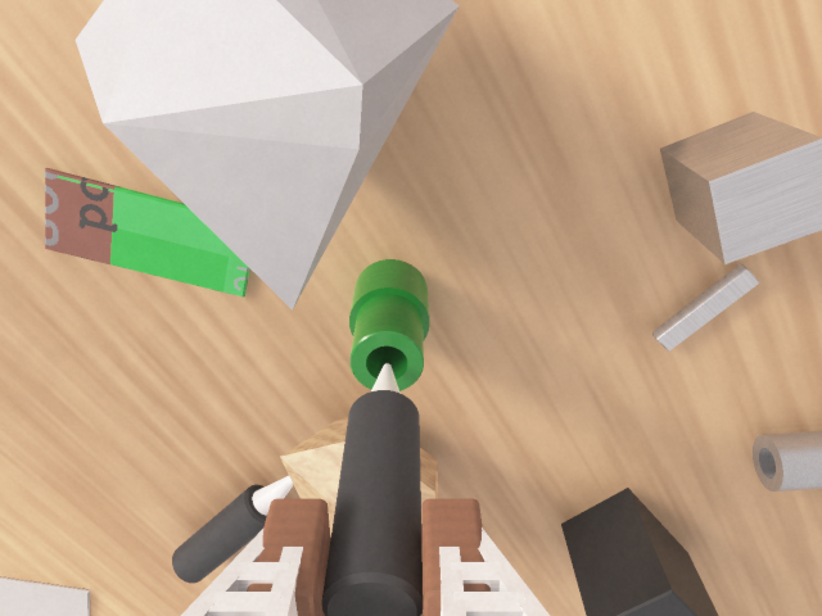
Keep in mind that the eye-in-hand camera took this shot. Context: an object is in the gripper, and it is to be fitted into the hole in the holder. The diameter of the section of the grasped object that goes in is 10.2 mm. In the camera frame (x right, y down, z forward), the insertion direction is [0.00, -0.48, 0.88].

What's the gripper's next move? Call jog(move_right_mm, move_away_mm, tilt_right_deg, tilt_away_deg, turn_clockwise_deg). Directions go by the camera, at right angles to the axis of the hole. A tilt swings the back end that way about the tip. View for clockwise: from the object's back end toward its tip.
jog(-0.1, 0.2, 0, 0, 0)

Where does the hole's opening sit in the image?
(386, 363)

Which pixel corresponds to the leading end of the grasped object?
(387, 367)

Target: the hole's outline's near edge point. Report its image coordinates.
(388, 346)

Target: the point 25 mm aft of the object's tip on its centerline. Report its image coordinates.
(383, 431)

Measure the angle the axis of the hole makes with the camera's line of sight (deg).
34

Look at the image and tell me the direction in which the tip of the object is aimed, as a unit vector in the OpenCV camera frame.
[0.00, -0.48, 0.88]

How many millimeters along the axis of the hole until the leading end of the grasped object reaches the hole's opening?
1.7 mm

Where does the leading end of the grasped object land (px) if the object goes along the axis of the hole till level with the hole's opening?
(387, 363)
